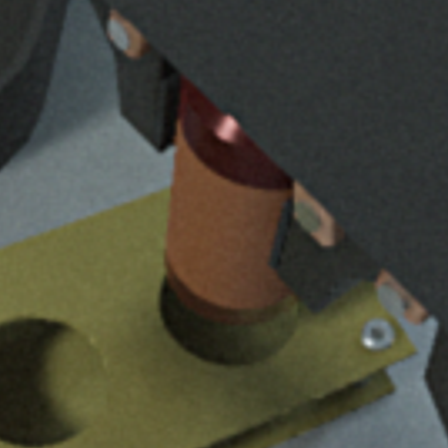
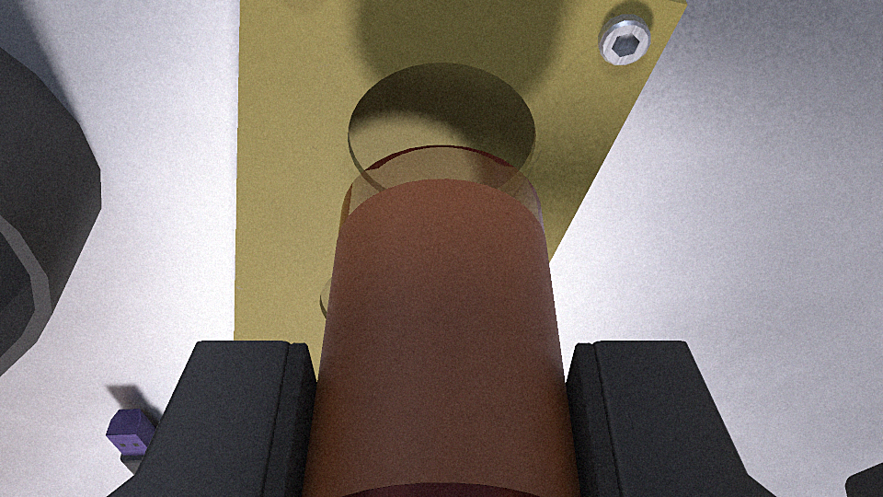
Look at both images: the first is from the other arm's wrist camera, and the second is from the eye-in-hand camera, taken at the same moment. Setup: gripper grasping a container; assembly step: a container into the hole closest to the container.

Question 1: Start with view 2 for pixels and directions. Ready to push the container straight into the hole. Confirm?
Yes. It's lined up and straight, so guide it straight in.
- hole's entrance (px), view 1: (230, 302)
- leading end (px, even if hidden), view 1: (235, 267)
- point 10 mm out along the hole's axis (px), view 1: (236, 273)
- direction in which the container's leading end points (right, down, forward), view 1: [0.01, 0.55, 0.84]
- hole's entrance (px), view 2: (441, 143)
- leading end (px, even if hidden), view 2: (441, 211)
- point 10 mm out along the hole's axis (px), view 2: (441, 194)
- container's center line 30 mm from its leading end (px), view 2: (441, 433)
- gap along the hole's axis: 12.5 mm
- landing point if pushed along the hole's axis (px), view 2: (441, 146)
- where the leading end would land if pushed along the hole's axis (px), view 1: (228, 303)
